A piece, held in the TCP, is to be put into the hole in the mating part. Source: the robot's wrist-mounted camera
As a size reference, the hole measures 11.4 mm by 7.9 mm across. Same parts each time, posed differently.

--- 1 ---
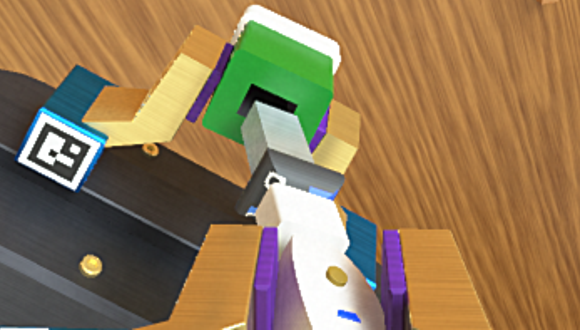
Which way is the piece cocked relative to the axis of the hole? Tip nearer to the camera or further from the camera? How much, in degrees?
4° nearer

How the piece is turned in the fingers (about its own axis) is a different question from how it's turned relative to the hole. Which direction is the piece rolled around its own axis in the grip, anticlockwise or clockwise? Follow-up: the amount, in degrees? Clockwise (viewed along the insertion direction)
28° clockwise

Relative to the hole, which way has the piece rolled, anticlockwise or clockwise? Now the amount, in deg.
2° clockwise

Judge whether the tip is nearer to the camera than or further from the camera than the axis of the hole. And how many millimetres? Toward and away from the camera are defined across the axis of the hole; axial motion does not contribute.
1 mm further
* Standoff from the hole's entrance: 3 mm

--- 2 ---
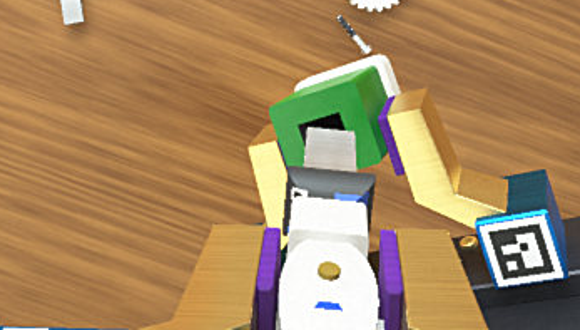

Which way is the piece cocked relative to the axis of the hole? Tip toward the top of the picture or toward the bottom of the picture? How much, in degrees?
10° up

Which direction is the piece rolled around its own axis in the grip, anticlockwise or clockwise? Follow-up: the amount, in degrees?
5° clockwise

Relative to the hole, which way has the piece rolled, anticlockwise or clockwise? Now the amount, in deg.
28° clockwise

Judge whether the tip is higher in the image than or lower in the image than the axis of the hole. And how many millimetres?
2 mm higher
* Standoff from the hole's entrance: 14 mm

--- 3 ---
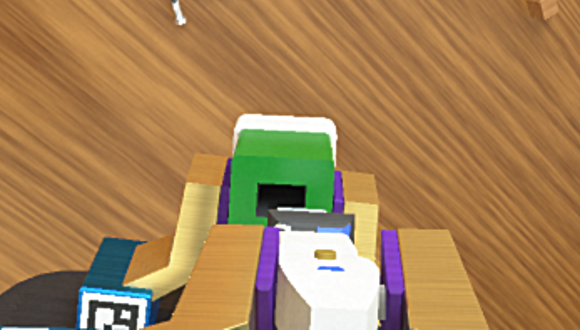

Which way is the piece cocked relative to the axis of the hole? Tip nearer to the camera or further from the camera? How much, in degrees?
13° further

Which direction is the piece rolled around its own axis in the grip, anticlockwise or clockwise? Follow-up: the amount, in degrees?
3° clockwise

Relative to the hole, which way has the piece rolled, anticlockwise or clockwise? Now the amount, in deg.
1° clockwise

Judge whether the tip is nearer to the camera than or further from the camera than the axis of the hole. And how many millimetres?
2 mm further
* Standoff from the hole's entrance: 9 mm

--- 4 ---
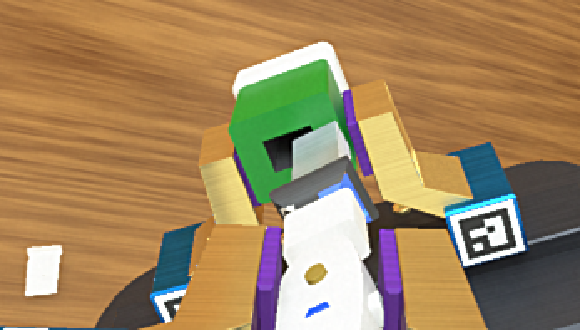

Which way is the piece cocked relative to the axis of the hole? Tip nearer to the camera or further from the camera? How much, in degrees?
0°

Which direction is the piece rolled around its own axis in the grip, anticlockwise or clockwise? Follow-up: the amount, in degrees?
27° anticlockwise

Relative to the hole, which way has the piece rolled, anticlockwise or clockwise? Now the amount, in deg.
6° anticlockwise

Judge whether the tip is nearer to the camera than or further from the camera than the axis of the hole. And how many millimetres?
2 mm nearer
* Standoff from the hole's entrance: 0 mm
